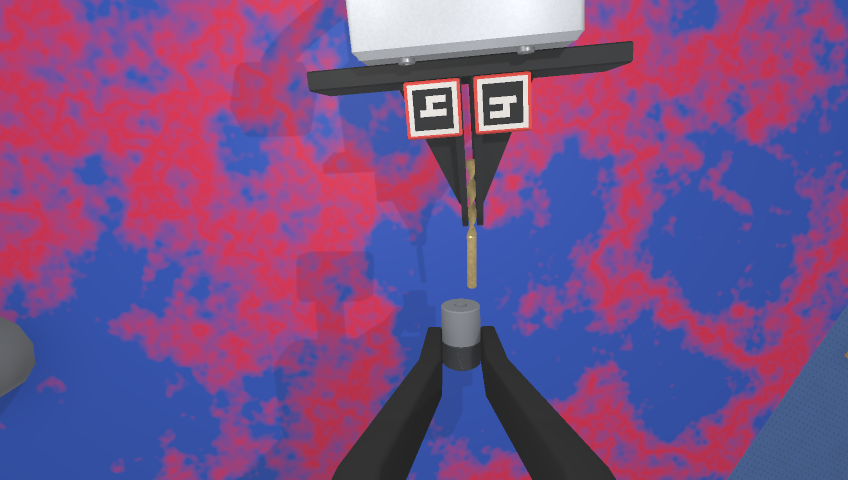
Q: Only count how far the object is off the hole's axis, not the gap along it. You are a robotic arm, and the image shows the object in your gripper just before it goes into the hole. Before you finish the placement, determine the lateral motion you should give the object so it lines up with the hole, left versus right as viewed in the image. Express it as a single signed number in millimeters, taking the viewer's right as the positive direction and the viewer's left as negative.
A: -5 mm

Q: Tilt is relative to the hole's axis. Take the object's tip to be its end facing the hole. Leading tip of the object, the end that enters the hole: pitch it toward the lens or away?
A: Toward the lens

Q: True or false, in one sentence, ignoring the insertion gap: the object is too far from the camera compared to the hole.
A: True, it is too far from the camera.
